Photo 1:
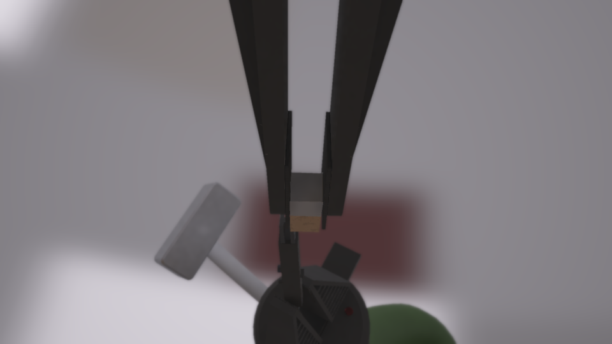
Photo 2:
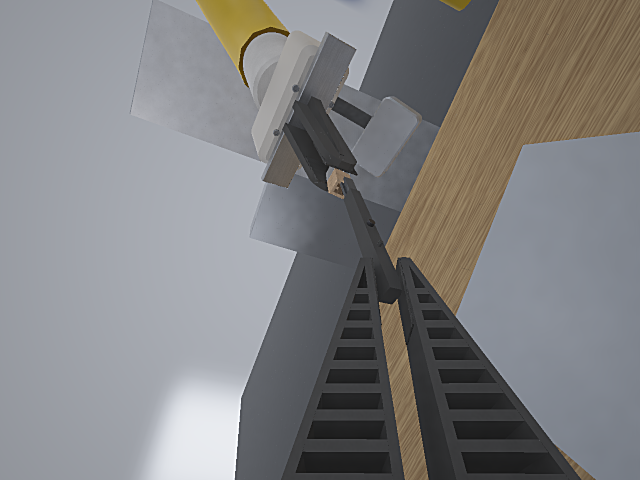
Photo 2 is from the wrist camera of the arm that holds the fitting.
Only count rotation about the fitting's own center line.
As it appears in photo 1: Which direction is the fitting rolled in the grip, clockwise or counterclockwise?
Counterclockwise
